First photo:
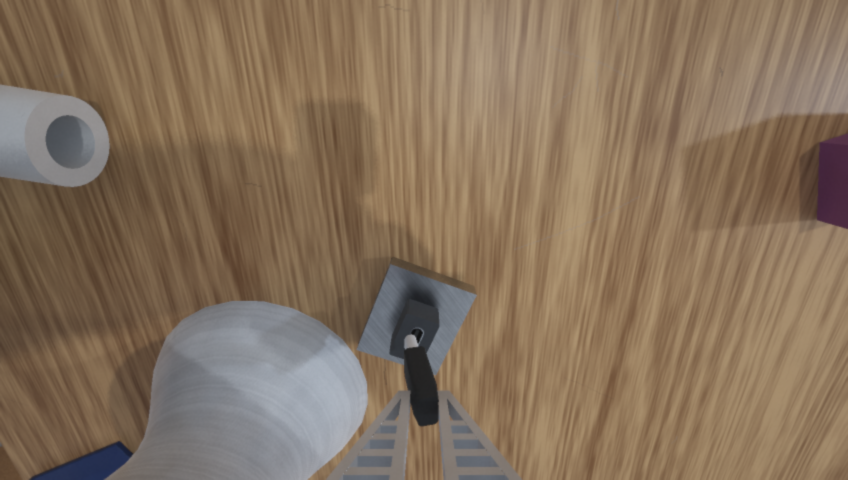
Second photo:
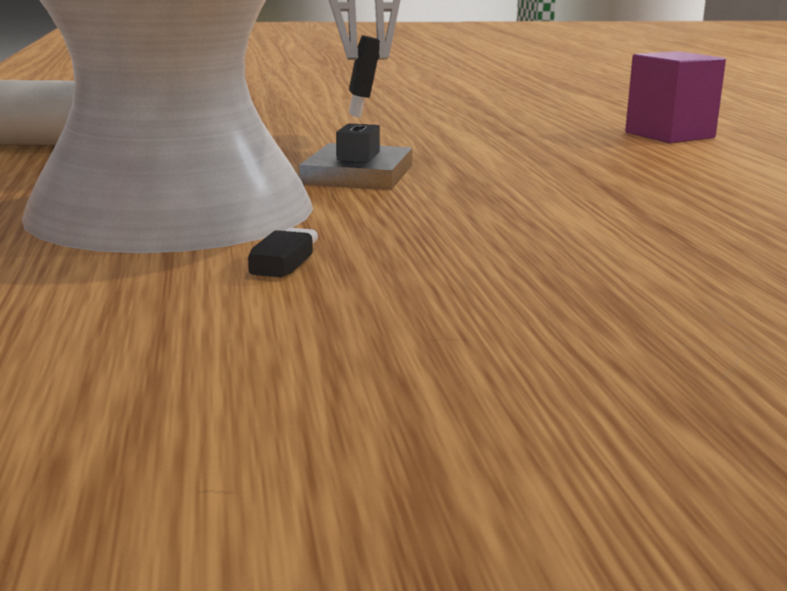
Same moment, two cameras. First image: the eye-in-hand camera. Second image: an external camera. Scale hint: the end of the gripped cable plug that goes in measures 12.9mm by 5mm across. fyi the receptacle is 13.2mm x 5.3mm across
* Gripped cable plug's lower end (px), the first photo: [410, 346]
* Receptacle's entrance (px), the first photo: [414, 339]
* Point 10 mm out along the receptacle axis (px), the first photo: [413, 353]
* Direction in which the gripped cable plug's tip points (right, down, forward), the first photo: [-0.21, -0.35, 0.91]
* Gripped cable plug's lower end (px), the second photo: [354, 114]
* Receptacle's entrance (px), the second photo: [358, 128]
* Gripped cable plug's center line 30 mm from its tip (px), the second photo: [367, 53]
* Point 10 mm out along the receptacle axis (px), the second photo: [358, 107]
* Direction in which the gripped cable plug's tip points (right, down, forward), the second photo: [-0.22, 0.92, 0.32]
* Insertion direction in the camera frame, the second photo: [-0.01, 0.94, 0.35]
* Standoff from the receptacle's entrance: 6.4 mm
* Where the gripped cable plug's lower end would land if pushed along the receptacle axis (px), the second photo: [354, 128]
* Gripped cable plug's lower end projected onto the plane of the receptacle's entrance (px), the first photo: [410, 337]
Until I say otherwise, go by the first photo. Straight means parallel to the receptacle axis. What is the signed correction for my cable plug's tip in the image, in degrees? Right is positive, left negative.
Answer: 12°
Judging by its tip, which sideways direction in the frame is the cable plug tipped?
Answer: Left
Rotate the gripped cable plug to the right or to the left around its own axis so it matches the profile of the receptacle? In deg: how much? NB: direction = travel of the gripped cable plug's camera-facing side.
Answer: Right, 22°
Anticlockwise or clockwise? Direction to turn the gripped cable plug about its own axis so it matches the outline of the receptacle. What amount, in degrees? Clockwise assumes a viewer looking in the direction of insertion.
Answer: Clockwise, 22°
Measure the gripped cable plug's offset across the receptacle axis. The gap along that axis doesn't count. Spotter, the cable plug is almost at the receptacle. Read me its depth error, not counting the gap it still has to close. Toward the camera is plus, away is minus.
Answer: +1.1 mm
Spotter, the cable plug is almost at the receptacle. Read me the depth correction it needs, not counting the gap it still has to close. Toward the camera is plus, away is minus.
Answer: -1.1 mm
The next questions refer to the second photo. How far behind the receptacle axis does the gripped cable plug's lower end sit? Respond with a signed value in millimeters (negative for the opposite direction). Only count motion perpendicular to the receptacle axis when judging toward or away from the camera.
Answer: 0.9
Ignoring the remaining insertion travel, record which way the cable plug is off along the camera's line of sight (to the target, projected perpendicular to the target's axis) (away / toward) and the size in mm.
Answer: Away, 0.9 mm
